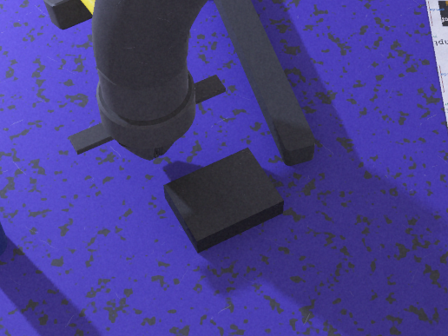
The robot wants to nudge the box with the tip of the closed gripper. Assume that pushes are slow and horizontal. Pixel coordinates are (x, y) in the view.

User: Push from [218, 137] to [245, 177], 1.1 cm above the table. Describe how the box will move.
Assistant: It slides, and turns clockwise by about 25° (seen from above).

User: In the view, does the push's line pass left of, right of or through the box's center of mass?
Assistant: Right of it

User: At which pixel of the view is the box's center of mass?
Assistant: [223, 199]

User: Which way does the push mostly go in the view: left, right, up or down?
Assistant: down
